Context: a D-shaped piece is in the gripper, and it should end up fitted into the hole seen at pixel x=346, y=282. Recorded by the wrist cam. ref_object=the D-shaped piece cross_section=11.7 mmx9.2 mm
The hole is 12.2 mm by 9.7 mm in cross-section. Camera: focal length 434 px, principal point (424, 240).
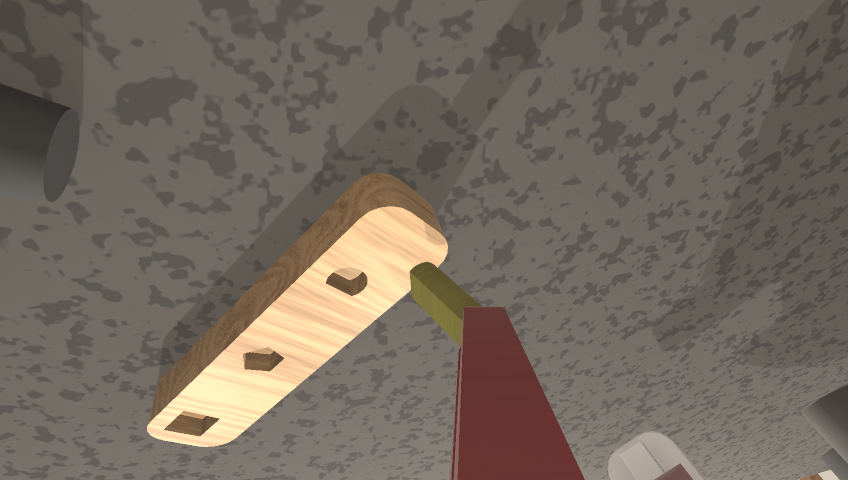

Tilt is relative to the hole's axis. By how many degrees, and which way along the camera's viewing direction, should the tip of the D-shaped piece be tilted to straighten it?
5.3° toward the camera

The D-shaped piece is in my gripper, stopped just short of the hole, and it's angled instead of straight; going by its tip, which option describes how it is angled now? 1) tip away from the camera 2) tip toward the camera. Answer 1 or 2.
1

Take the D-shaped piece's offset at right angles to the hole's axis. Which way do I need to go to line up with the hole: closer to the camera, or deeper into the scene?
Deeper into the scene.

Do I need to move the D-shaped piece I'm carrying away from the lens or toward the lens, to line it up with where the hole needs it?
I need to move it away from the lens.

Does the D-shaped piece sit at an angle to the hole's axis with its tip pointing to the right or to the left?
Left

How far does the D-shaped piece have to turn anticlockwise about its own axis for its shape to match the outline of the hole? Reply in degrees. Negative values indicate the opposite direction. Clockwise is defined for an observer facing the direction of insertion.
42.8

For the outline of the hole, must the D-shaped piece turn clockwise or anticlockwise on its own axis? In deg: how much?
Anticlockwise, 42.8 deg
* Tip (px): (420, 280)
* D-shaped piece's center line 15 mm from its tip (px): (452, 309)
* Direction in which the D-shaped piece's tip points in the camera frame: [-0.55, -0.45, 0.70]
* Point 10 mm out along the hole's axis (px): (350, 308)
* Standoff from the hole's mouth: 7.5 mm
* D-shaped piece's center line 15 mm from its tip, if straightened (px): (433, 320)
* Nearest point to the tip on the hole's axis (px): (349, 301)
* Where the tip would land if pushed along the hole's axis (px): (414, 262)
